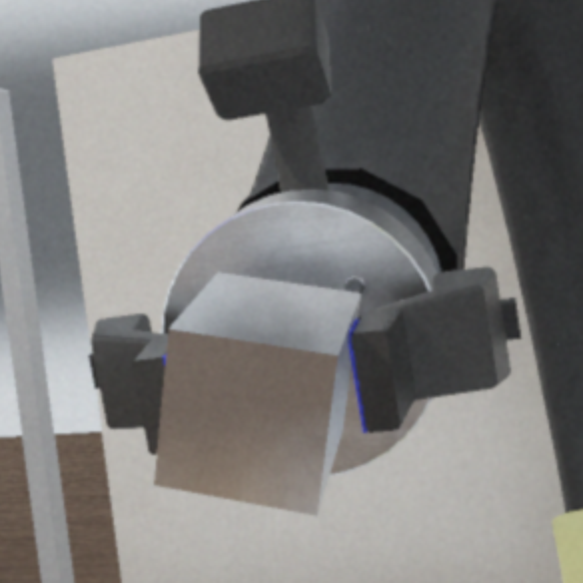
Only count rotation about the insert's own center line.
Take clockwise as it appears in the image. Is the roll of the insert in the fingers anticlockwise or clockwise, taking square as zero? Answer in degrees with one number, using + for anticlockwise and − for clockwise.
-17
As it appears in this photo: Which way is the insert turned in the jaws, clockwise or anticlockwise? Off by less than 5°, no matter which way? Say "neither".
clockwise
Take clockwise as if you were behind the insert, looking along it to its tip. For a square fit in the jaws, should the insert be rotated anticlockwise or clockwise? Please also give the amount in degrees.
clockwise, 17°
